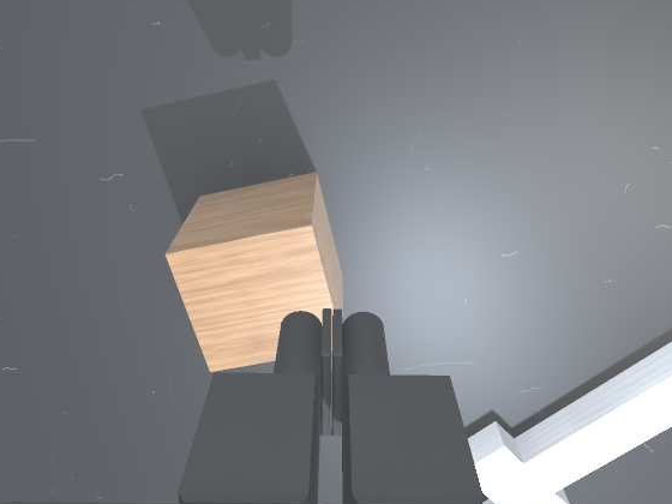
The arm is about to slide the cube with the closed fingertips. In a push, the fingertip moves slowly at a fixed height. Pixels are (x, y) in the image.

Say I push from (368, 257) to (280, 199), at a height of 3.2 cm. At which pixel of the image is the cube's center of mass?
(266, 266)

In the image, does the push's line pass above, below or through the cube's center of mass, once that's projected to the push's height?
Above it

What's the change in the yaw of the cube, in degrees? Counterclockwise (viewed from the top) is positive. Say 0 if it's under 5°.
33
